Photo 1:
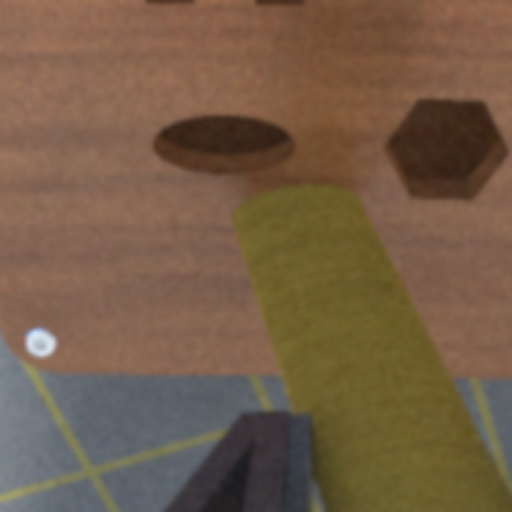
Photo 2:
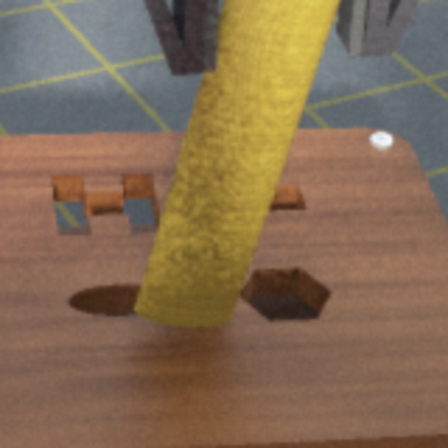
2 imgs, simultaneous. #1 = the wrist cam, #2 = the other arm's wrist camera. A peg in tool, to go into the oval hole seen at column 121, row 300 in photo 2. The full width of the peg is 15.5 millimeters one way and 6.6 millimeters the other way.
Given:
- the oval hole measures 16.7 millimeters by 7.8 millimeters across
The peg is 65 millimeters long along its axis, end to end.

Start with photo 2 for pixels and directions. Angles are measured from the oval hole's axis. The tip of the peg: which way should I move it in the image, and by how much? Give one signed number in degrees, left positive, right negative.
-11°

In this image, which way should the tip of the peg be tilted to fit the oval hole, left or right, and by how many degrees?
Right, 11 degrees

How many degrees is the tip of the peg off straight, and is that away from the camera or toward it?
2°, toward the camera

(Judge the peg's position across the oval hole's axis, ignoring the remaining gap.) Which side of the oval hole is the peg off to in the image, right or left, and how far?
Right, 9.7 mm

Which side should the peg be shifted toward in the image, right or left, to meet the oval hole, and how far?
Left, 9.7 mm

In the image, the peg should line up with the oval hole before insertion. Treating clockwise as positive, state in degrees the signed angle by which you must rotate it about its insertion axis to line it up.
+4°

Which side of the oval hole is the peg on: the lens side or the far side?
the lens side
